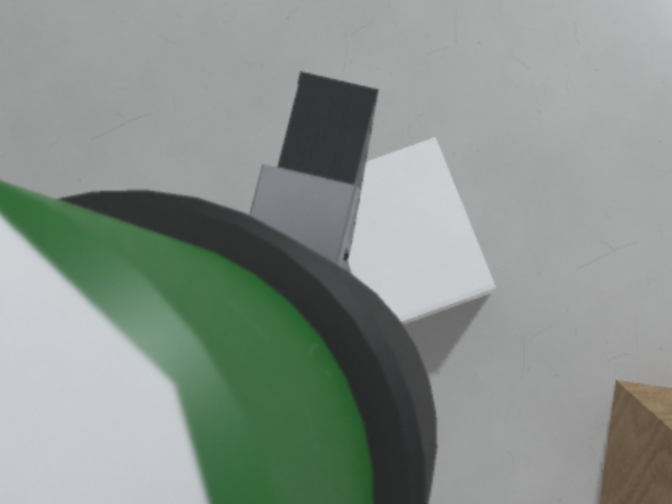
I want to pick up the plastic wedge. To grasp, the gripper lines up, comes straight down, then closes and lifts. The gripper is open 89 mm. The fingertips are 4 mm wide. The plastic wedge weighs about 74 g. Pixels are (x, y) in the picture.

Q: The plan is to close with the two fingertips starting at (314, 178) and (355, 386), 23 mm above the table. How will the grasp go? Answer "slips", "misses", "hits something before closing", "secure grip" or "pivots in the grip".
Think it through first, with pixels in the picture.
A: Way in: clear.
Between the pads: nothing. They close 5 mm to the side of it.
Answer: misses
